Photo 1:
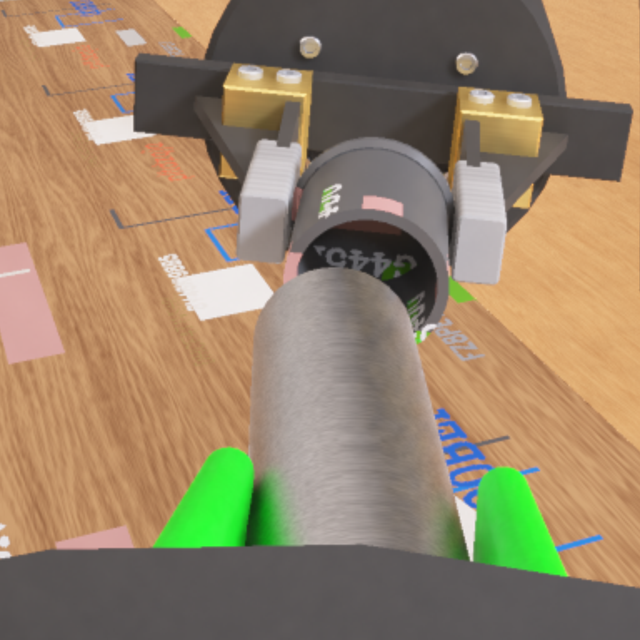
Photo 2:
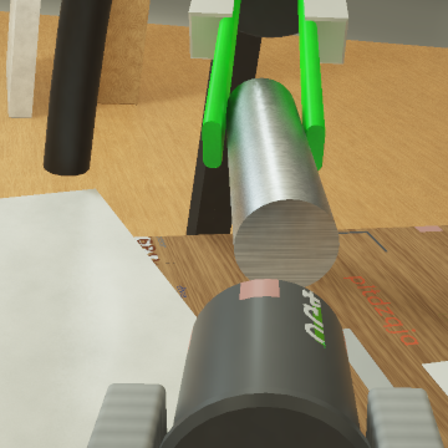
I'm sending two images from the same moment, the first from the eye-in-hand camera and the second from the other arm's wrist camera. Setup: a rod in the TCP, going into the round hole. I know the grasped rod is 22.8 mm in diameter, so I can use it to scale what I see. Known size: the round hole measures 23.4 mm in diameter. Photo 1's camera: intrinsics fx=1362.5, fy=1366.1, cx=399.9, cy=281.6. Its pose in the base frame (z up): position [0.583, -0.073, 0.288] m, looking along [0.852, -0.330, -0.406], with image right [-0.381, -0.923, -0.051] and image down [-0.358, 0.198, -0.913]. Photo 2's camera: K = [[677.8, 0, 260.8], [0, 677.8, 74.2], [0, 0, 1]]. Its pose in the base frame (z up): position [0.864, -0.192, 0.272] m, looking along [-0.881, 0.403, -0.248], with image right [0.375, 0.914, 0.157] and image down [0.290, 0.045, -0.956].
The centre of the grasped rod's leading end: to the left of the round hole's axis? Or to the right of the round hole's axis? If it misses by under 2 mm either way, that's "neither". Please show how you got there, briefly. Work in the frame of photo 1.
Tip at (333, 343), round hole at (366, 286)
Gap along the axis ≈ 29.2 mm
Pushed straight in, it lands at (344, 258)
Its miss has a component of 24.3 px to the left
Scale that way ≈ 6.17 px/mm
Offset = 24.3 / 6.17 = 3.9 mm
Answer: left
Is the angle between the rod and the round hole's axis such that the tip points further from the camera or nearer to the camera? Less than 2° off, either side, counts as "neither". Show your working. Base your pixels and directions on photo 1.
Tip at (333, 343)
50 mm back along its center line: (351, 521)
If it were straight, that would be at (305, 557)
The difference has a component of 38.4 px nearer to the camera
At about 7.62 px/mm, that's 38.4 / 7.62 = 5.0 mm
Its back end leans asin(5.0 / 50) = 6° that way, so its tip points further from the camera
Answer: further
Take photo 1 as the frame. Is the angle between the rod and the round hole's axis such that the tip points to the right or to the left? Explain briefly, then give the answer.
Tip at (333, 343)
50 mm back along its center line: (351, 521)
If it were straight, that would be at (305, 557)
The difference has a component of 42.2 px to the right
At about 9.24 px/mm, that's 42.2 / 9.24 = 4.6 mm
Its back end leans asin(4.6 / 50) = 5° that way, so its tip points to the left
Answer: left
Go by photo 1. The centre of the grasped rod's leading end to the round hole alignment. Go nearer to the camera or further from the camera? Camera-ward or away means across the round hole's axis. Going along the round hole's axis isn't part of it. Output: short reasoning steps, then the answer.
Photo 1: tip at (333, 343), round hole at (366, 286)
Photo 2: tip at (286, 246), round hole at (267, 349)
Let g be the gap along the axis, d the offset away from photo 1's camera, and s the offset to the right in photo 1
s ≈ -3.9 mm
In photo 1 it looks 8.5 mm out along the axis: 0.43 g + 0.9 d + 0.02 s = 8.5
In photo 2 it looks 20.6 mm out along the axis: 0.58 g - 0.82 d - 0.02 s = 20.6
Solving: g = 29.2 mm, d = -4.4 mm
Answer: further
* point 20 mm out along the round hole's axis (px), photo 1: (360, 343)
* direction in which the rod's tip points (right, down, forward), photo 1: [-0.09, -0.34, 0.94]
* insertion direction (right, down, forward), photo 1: [0.02, -0.43, 0.90]
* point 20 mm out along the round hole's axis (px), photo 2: (268, 287)
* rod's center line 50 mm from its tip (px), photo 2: (267, 147)
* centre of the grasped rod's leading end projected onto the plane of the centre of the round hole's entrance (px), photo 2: (290, 327)
